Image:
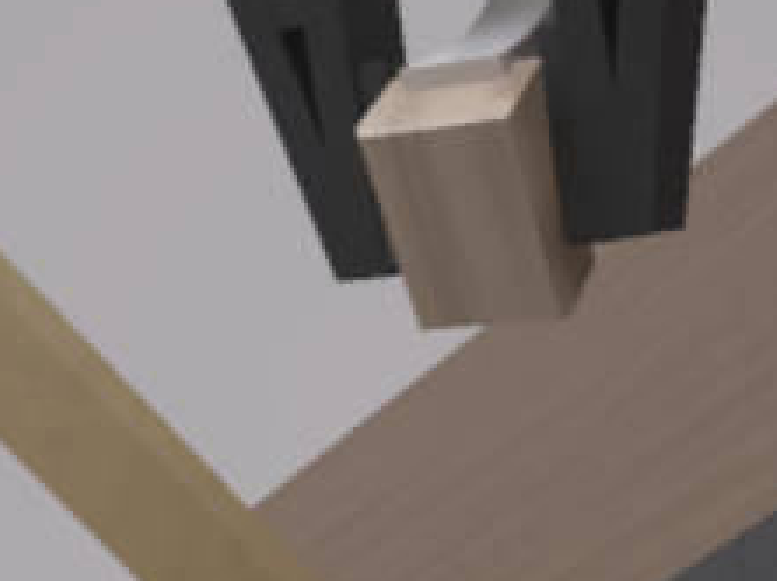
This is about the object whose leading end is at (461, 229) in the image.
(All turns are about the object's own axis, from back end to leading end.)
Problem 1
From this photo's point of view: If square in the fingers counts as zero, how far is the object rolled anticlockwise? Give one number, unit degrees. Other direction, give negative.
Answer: -4.3
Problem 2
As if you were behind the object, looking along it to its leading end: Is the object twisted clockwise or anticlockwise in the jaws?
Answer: anticlockwise
